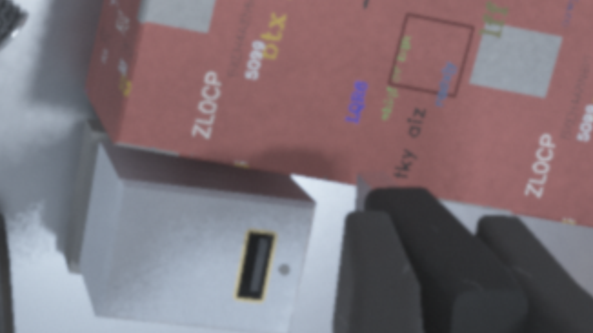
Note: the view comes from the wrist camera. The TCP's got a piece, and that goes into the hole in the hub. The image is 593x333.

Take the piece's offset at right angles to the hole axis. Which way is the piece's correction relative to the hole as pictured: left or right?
Left

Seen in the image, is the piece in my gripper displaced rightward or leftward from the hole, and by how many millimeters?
Rightward, 12 mm

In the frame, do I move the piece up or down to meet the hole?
down

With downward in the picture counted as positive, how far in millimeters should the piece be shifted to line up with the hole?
+17 mm

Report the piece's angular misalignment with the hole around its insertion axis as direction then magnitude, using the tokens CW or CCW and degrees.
CCW 8.2

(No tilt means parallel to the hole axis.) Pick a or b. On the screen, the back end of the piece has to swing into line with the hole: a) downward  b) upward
b

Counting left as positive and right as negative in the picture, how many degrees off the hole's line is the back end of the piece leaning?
2.1°

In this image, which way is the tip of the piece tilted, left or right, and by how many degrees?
Right, 2.1 degrees

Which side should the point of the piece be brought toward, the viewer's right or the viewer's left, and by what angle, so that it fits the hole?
The viewer's left, 2.1°
